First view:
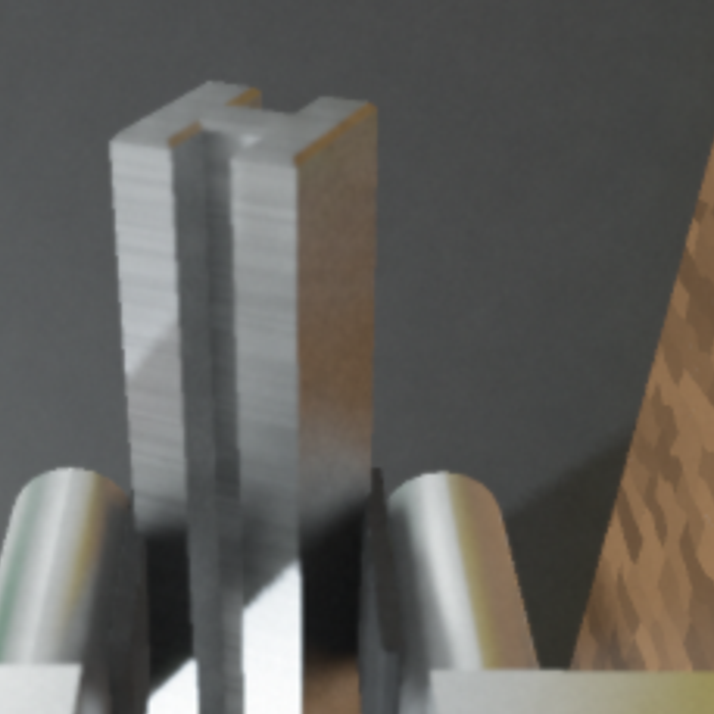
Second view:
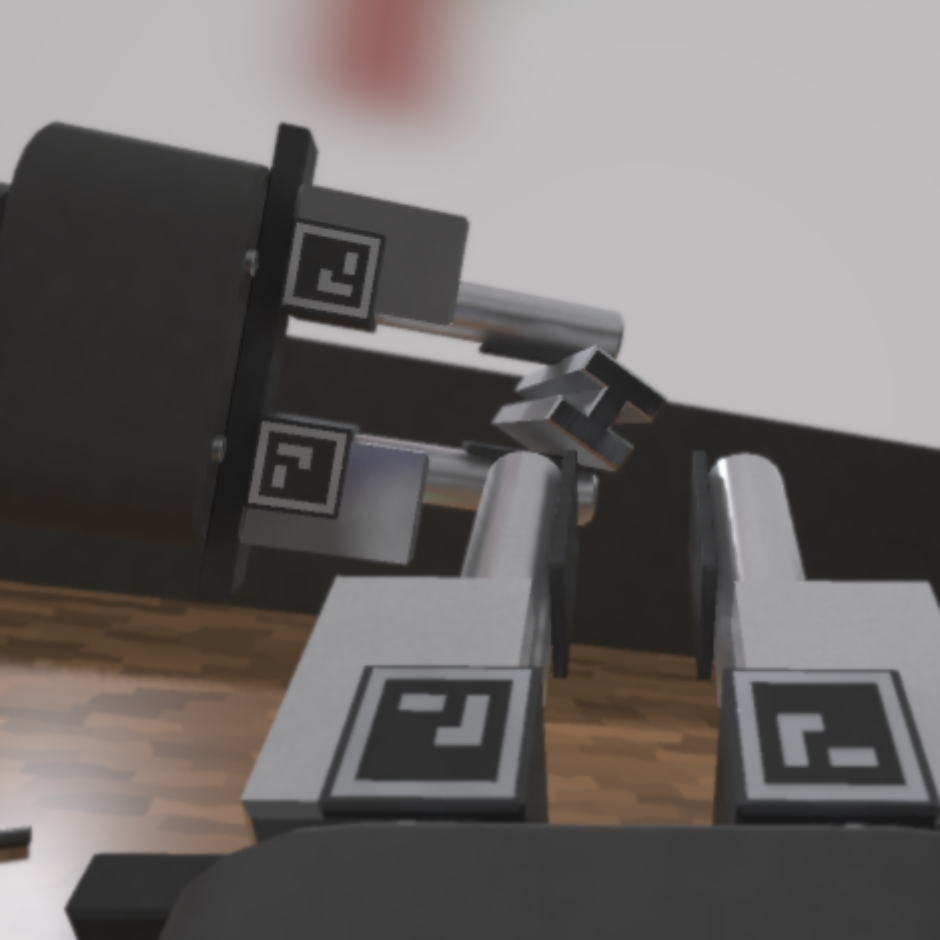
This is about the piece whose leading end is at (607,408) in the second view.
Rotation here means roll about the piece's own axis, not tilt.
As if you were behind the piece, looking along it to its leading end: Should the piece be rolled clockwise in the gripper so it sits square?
Yes

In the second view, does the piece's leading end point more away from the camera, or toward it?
Toward

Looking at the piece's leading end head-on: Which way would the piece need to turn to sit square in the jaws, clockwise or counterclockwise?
Counterclockwise

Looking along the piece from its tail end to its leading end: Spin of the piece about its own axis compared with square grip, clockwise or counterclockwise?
Counterclockwise

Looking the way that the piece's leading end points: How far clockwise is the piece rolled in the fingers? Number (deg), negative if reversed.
-25.9
